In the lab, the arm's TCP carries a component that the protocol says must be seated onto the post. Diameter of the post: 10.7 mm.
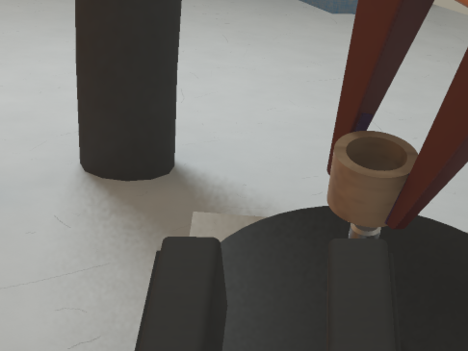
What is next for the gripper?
It's lined up and straight, so push it straight on.
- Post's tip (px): (366, 223)
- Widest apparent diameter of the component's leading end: 81 px
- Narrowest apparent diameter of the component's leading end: 47 px
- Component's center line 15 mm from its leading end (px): (374, 165)
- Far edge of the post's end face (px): (367, 216)
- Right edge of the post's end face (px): (378, 226)
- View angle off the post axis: 54 deg
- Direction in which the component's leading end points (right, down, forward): [-0.09, 0.71, 0.70]
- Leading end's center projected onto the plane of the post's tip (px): (363, 222)
